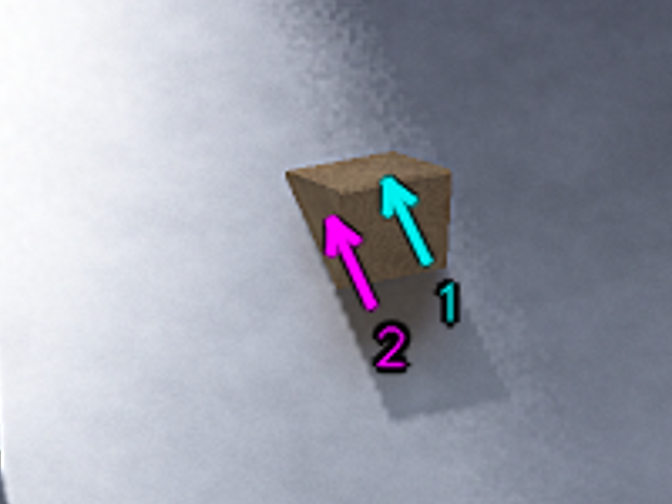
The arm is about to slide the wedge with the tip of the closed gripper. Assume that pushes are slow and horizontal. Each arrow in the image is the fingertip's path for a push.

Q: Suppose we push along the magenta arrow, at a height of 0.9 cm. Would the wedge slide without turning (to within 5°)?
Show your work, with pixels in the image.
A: The push goes from (371, 304) to (332, 222).
In the image, it goes mostly up.
The center of mass is at (374, 206). Projected to the push's height, it's at (373, 215).
The push's line passes left of the center of mass.
Pushing up, left of the center of mass, turns it clockwise.
Answer: No
